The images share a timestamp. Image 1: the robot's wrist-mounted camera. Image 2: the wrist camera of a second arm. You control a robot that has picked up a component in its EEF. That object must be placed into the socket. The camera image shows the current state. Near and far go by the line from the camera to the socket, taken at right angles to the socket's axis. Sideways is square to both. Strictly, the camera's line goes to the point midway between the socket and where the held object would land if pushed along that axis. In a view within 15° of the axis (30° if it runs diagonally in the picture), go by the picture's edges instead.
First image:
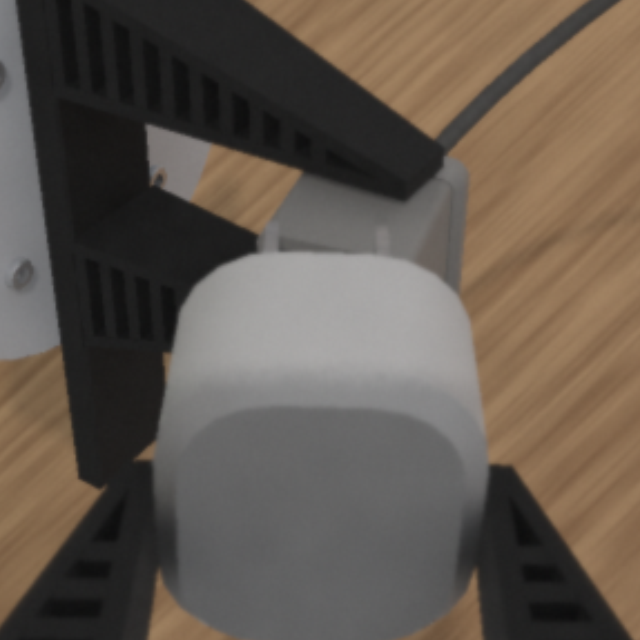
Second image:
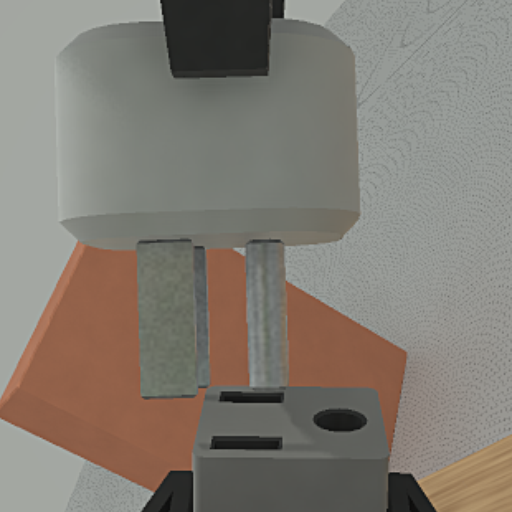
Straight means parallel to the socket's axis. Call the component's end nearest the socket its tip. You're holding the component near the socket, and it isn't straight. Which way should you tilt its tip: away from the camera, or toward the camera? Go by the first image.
toward

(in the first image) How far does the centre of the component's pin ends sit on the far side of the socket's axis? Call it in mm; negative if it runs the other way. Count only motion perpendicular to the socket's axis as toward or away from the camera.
-8.0

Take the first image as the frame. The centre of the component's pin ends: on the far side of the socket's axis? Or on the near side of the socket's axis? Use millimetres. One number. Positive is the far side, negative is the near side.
-8.0

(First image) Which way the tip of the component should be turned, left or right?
It should be turned to the right.

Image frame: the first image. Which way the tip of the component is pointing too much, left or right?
It points too much to the left.

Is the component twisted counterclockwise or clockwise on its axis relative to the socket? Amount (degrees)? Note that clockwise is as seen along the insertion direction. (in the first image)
1.1° clockwise
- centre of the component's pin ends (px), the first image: (324, 280)
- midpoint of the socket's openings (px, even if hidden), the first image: (331, 319)
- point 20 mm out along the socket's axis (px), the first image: (273, 424)
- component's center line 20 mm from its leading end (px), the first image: (322, 387)
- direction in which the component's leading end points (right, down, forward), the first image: [-0.03, -0.50, 0.86]
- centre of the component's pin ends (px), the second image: (220, 391)
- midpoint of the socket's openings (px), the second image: (291, 419)
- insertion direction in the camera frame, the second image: [-0.02, 0.96, 0.30]
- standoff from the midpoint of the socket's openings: 3.5 mm
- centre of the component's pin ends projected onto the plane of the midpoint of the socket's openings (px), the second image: (220, 417)
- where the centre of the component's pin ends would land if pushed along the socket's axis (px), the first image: (334, 264)

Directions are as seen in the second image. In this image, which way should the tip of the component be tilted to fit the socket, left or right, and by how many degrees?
Left, 2.0 degrees

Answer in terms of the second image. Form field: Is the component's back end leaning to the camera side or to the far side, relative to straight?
The back end leans 18.8° to the far side.
